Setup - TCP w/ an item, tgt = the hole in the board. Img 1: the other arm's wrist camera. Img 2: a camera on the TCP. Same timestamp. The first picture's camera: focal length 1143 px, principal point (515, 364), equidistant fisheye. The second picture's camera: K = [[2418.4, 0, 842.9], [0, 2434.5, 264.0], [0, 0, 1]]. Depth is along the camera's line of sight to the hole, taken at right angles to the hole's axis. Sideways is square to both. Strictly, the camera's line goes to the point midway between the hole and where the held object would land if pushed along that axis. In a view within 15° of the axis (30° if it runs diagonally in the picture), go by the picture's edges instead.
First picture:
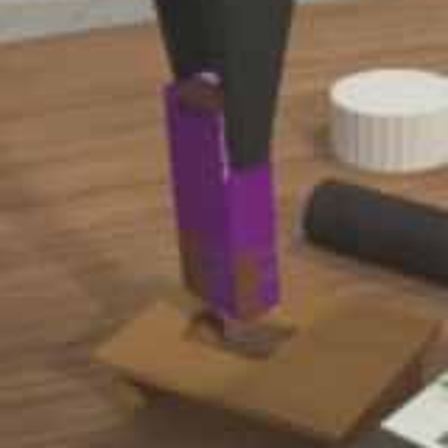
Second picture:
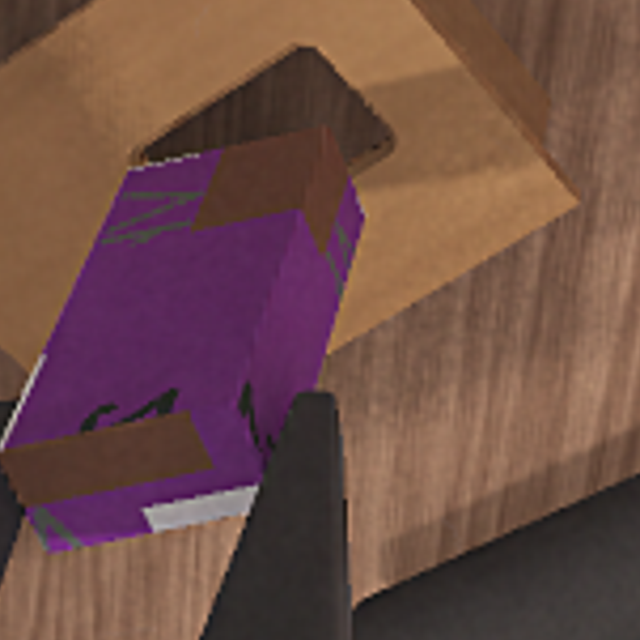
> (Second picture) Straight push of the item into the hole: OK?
No. Twist the item 20° anticlockwise, as seen from its rear end. Then guide it straight in.
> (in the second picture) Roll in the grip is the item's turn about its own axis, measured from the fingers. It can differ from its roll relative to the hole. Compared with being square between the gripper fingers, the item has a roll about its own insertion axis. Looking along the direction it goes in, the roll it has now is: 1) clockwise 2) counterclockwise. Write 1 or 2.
2
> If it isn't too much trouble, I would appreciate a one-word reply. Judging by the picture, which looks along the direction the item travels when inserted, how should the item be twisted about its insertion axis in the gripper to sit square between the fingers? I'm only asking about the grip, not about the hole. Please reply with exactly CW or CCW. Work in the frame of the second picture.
CW
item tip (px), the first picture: (231, 297)
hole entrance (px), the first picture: (234, 331)
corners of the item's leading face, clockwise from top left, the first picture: (182, 288), (223, 270), (282, 307), (239, 327)
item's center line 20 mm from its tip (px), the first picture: (222, 194)
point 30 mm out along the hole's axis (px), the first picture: (220, 177)
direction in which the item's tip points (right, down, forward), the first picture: [-0.05, 0.82, 0.57]
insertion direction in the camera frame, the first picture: [-0.05, 0.82, 0.57]
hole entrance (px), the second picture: (262, 150)
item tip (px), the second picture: (247, 193)
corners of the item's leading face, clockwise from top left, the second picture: (125, 168), (329, 122), (368, 217), (168, 261)
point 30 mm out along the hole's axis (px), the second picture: (185, 353)
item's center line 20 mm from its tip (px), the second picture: (195, 330)
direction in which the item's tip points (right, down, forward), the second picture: [-0.01, -0.53, 0.85]
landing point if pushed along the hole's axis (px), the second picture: (263, 151)
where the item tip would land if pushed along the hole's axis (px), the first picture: (234, 330)
